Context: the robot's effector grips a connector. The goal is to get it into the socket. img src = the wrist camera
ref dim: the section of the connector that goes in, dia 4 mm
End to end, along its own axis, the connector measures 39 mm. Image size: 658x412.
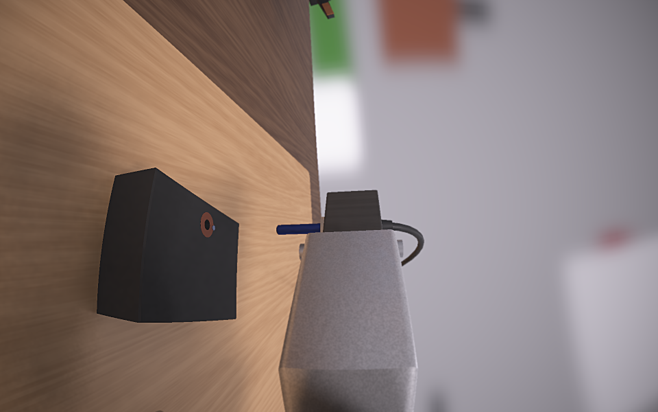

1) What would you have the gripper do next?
Move the connector 3.6 mm up in the image and 6.8 mm closer to the camera. Then guide it straight in.

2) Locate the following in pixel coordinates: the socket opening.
[207, 224]

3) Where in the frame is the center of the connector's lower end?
[277, 229]

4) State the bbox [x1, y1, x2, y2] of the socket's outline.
[204, 219, 209, 230]

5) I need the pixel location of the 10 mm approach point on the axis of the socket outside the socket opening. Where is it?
[228, 223]

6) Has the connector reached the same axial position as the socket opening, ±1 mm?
No

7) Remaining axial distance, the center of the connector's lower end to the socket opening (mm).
28.2 mm

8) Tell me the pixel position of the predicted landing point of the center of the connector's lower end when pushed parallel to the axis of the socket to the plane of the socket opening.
[215, 232]
